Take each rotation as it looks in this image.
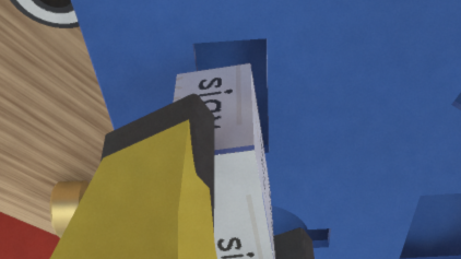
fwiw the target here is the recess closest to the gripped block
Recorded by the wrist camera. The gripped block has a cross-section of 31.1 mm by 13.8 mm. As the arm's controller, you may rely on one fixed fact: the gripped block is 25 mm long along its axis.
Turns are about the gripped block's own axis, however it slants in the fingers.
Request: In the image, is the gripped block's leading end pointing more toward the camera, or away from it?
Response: Away
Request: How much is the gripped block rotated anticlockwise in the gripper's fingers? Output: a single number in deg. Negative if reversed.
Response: -20
